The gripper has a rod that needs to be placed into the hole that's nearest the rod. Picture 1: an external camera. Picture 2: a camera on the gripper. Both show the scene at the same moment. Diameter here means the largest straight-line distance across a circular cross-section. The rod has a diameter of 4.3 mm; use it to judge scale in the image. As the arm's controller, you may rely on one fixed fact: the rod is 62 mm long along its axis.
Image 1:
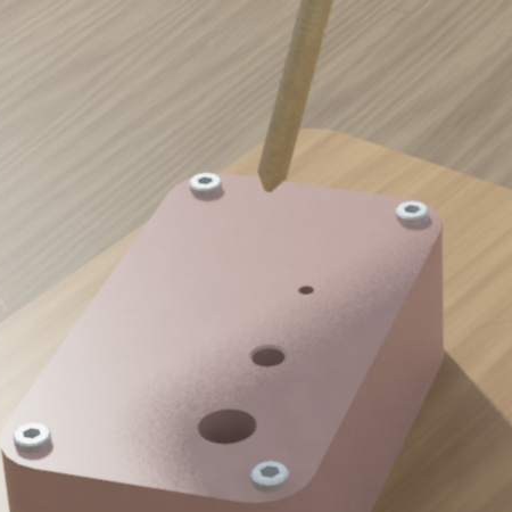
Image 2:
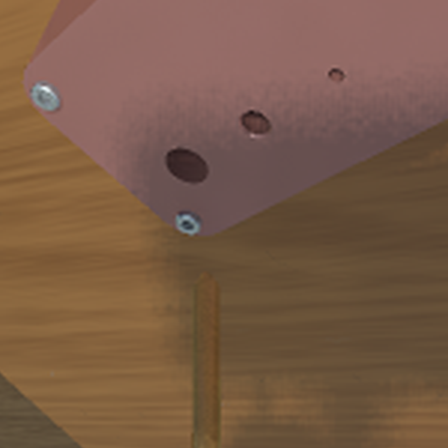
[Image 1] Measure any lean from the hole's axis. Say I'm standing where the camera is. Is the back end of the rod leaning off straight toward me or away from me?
Away
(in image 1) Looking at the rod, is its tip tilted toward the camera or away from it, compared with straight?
toward
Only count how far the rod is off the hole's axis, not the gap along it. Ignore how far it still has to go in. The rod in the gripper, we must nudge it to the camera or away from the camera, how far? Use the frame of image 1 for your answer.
Away from the camera, 1.7 mm.
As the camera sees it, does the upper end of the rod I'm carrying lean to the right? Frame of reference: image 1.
Yes
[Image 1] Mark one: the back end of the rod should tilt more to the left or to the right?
left
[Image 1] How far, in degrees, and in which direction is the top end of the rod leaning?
16° to the right
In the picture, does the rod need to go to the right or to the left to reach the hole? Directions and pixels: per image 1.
It needs to go to the left.
